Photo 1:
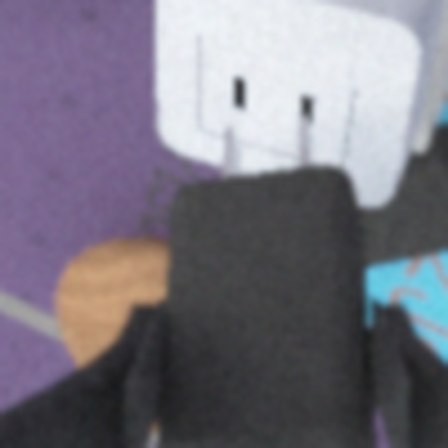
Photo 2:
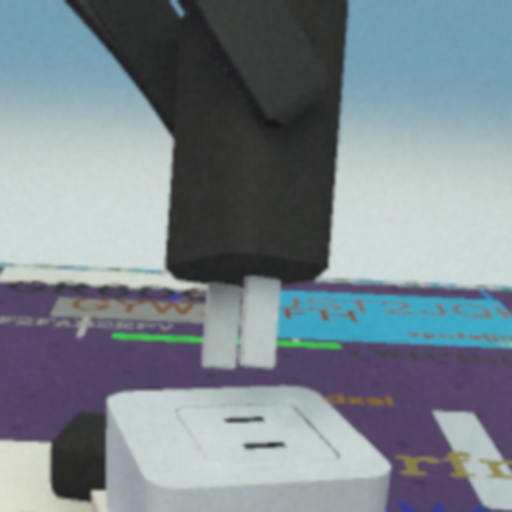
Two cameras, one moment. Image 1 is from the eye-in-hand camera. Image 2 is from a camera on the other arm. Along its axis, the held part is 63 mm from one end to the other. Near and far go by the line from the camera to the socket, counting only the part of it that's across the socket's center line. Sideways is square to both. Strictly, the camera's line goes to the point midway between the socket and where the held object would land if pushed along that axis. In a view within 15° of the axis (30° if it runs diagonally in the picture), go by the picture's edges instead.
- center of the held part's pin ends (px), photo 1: (269, 132)
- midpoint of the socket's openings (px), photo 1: (272, 102)
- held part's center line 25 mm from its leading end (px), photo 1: (269, 251)
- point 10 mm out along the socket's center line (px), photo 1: (253, 136)
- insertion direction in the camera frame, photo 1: [0.34, -0.66, 0.67]
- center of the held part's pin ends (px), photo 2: (236, 367)
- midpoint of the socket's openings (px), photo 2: (254, 432)
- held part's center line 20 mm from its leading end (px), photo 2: (245, 252)
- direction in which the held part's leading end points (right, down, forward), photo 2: [-0.07, 1.00, 0.05]
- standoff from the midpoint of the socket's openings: 11.0 mm
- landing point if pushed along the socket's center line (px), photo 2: (233, 426)
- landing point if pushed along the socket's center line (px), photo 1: (290, 94)
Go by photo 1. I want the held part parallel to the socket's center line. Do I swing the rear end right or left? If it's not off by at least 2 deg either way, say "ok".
left
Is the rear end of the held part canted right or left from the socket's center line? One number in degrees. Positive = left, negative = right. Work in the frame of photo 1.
-21
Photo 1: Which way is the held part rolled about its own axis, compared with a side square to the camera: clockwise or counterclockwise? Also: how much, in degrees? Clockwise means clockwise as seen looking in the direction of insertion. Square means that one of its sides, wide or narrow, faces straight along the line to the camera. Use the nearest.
12 deg counterclockwise
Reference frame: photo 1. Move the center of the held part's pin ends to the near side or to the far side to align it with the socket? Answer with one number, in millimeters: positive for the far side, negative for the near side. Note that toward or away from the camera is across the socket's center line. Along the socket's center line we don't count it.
+3.8
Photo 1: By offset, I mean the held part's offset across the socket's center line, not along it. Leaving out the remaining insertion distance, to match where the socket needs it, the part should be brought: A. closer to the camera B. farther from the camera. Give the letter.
B
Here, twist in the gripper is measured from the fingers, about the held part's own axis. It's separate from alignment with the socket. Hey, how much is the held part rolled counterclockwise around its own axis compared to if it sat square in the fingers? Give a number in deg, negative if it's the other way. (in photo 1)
+12
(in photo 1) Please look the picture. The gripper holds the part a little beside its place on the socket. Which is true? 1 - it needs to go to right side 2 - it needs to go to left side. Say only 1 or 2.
2
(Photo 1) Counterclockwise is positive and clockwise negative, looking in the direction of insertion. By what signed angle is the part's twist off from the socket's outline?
+15°
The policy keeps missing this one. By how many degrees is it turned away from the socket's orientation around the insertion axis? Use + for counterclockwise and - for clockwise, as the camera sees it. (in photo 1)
15°
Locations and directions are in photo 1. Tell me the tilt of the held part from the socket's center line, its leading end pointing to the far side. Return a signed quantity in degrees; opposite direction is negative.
0
